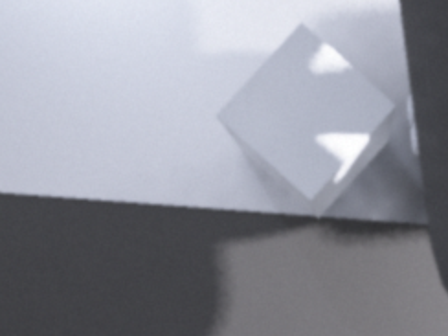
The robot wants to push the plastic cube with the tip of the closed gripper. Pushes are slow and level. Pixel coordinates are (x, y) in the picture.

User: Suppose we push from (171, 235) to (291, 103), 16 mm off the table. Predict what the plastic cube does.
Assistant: It slides, and turns clockwise by about 45° (seen from above).
